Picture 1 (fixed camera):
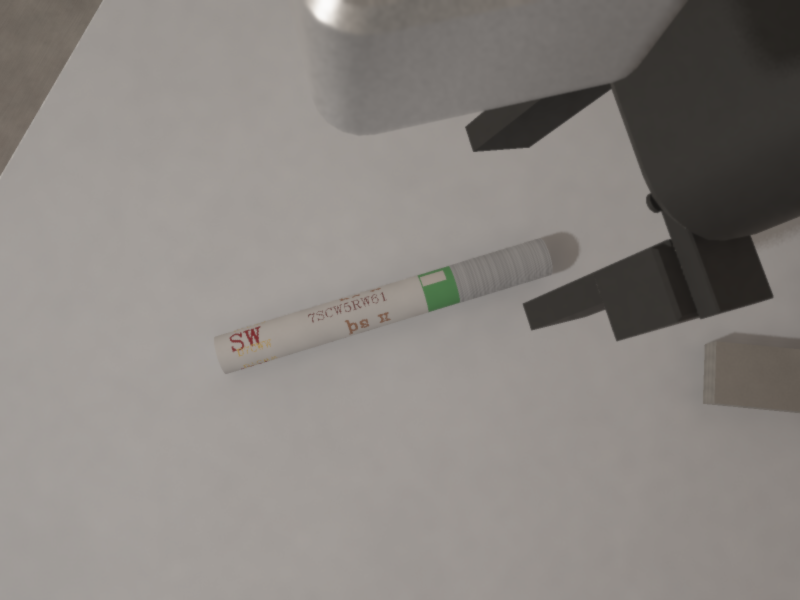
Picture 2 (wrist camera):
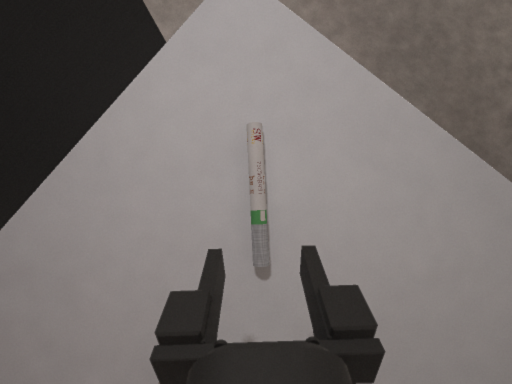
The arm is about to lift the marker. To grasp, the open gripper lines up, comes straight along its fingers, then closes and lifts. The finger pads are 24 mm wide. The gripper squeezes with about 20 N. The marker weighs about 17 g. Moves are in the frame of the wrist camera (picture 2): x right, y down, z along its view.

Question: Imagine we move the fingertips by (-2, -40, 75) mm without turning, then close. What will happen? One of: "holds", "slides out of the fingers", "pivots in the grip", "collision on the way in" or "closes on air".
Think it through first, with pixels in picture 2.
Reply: Open fingertips: (232, 198) and (283, 196)
Their height above the table: 12 mm
Way in: clear.
The fingers overlap it by 11 mm from their tips.
Width at the pads: 15 mm
Once gripped, the pads press on it head-on.
Weight: about 17 g
Center of mass: (257, 193)
The pads can hold that.
Answer: holds

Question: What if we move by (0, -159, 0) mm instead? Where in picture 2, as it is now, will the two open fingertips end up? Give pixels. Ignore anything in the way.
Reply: (223, 18) and (300, 15)

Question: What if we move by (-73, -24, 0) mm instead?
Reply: (112, 224) and (188, 222)

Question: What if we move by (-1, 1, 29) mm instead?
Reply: (227, 252) and (291, 249)
